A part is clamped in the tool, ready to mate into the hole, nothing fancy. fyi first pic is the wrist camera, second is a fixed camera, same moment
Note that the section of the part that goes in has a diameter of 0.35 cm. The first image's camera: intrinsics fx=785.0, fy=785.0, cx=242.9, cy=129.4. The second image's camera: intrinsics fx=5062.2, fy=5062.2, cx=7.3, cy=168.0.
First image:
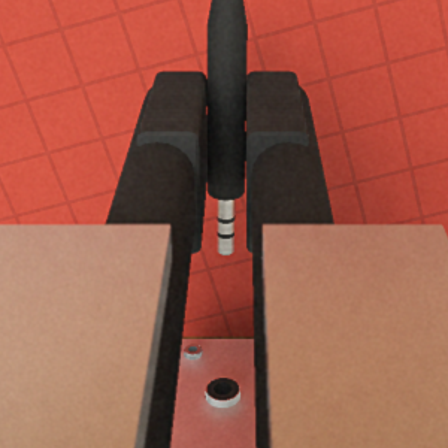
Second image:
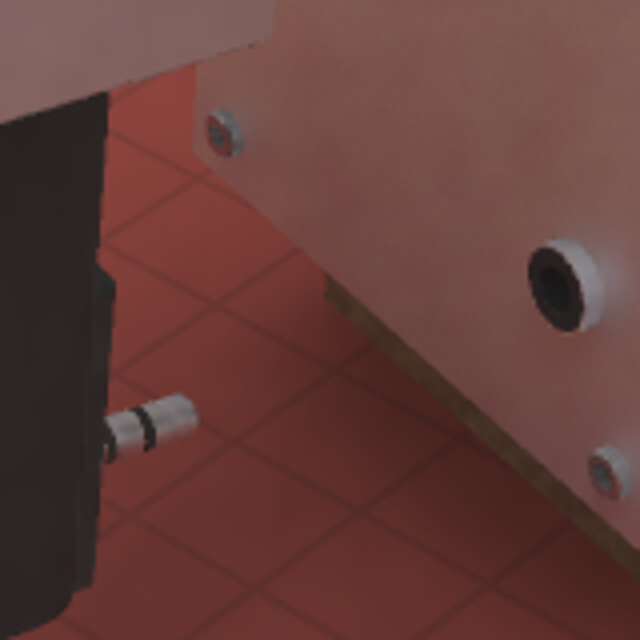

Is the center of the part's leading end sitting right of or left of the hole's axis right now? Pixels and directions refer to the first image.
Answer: Right
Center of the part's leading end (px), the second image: [189, 413]
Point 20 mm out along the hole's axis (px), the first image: [222, 312]
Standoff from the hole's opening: 35 mm
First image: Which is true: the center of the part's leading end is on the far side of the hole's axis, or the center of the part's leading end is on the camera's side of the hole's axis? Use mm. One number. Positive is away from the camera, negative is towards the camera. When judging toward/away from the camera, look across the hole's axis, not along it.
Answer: -1
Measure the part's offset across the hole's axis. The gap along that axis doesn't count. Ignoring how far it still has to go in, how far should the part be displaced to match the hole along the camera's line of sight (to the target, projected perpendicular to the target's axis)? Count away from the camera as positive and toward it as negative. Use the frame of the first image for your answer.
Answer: +1 mm
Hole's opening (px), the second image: [556, 289]
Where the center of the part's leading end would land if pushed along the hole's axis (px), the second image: [549, 276]
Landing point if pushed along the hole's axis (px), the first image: [227, 391]
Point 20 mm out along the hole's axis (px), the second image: [352, 367]
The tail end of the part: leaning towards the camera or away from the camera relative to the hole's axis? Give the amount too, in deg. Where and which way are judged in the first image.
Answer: Towards, 3.0 degrees
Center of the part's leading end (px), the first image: [225, 252]
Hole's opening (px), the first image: [222, 388]
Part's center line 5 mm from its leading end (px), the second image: [134, 431]
